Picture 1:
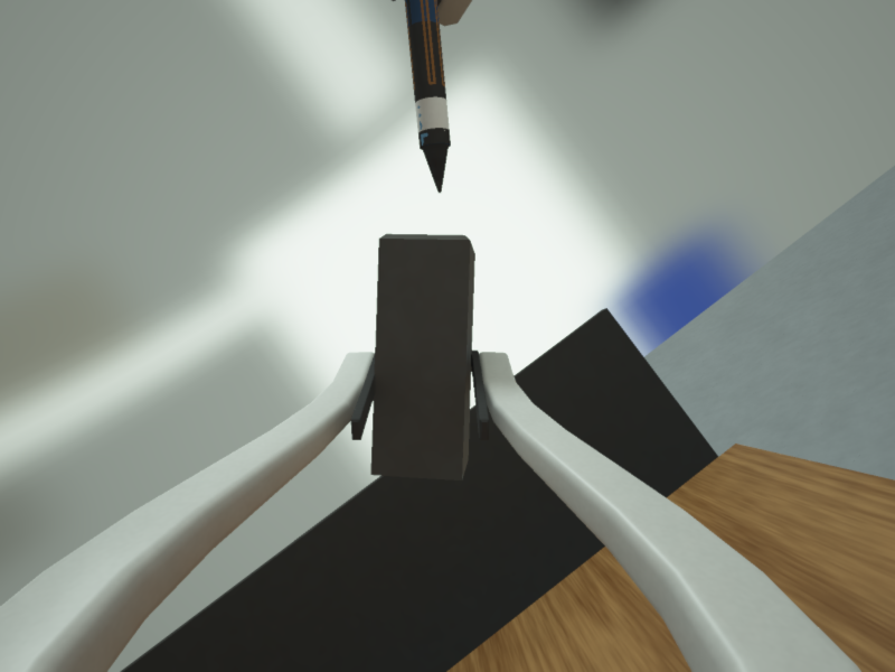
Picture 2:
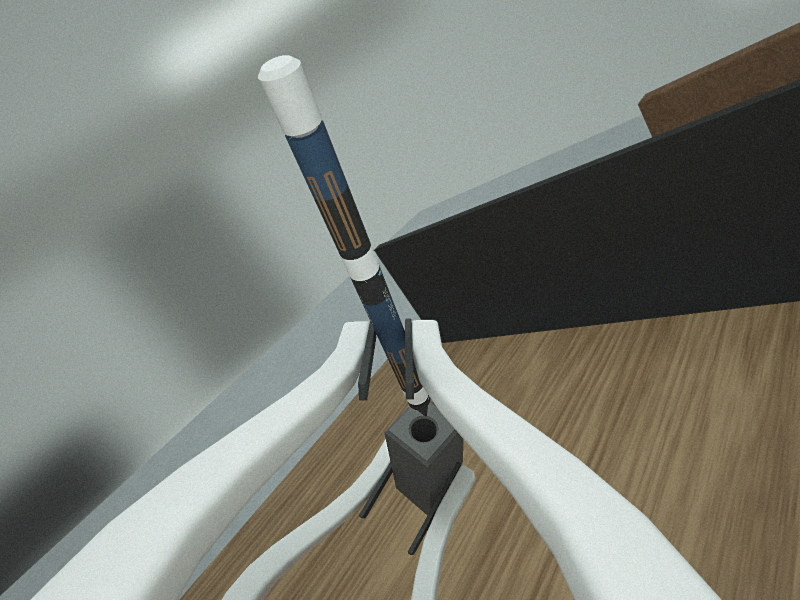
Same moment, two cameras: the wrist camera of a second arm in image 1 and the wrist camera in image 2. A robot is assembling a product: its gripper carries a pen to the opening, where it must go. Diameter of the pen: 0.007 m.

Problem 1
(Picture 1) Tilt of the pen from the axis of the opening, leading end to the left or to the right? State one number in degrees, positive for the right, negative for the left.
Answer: +8
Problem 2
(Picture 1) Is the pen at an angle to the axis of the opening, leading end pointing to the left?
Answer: no
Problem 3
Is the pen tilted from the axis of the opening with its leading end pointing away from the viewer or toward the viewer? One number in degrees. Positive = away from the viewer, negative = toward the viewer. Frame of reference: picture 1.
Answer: +6
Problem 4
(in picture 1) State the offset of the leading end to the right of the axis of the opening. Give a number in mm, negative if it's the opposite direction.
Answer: +1.4
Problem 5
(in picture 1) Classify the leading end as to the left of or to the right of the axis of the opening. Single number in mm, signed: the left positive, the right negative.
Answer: -1.4
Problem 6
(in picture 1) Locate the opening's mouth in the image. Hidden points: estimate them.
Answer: (432, 240)
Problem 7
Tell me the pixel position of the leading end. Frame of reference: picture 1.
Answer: (439, 193)
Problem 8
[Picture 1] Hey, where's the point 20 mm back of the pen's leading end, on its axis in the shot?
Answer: (430, 100)
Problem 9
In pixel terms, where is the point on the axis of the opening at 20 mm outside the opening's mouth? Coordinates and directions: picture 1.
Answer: (435, 151)
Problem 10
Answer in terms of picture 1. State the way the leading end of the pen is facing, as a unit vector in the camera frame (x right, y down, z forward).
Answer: [0.10, 0.99, 0.11]
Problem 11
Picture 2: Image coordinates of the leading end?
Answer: (425, 415)
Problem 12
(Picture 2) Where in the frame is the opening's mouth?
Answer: (423, 429)
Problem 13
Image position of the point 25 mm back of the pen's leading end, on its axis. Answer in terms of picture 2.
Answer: (408, 373)
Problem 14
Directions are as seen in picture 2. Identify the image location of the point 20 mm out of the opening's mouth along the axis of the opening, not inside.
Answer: (421, 398)
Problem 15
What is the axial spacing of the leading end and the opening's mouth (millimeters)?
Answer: 10.7
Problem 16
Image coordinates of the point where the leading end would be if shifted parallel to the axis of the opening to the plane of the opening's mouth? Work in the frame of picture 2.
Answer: (427, 431)
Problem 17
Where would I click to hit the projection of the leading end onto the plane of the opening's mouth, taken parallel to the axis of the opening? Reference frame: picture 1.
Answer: (438, 240)
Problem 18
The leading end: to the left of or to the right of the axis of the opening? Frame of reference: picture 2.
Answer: right
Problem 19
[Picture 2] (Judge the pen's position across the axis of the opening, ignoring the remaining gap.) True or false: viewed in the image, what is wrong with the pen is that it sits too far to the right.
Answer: True
